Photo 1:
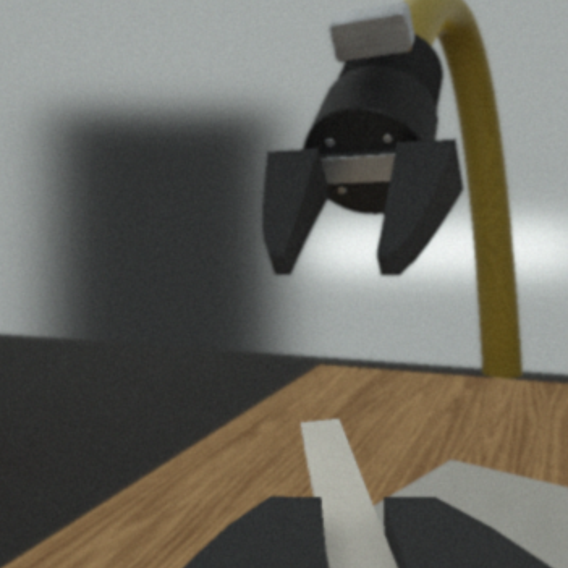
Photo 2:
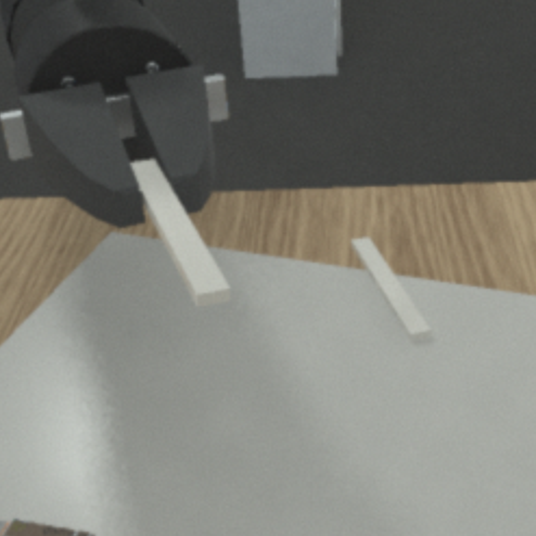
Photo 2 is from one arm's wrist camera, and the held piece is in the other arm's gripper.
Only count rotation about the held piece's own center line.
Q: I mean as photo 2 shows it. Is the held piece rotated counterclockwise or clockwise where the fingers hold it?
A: clockwise
